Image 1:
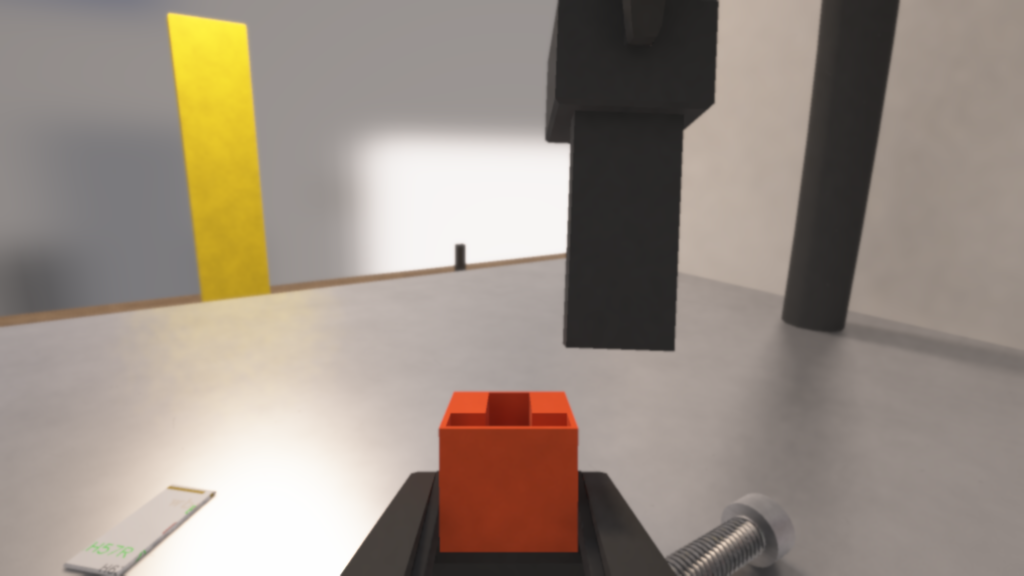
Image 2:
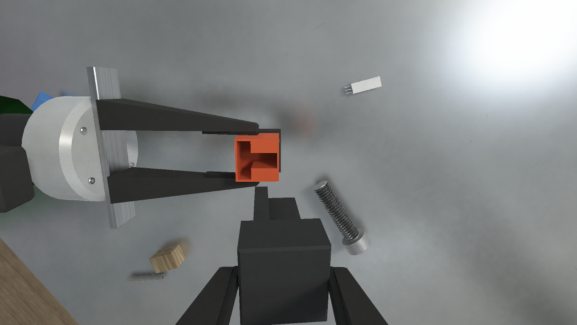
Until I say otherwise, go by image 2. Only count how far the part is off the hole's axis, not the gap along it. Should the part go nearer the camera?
Yes
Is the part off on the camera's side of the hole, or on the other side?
the other side
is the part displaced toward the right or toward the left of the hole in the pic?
toward the right
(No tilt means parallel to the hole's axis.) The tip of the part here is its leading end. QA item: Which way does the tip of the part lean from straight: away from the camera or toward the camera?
The tip leans 1.6° toward the camera.
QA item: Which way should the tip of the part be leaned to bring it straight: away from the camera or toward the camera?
The tip should be leaned 1.6° away from the camera.
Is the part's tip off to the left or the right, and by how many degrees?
The left, 3.4°
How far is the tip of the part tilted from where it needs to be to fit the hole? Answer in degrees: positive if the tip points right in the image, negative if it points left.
-3.4°
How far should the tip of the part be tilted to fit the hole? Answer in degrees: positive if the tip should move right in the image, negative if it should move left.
+3.4°
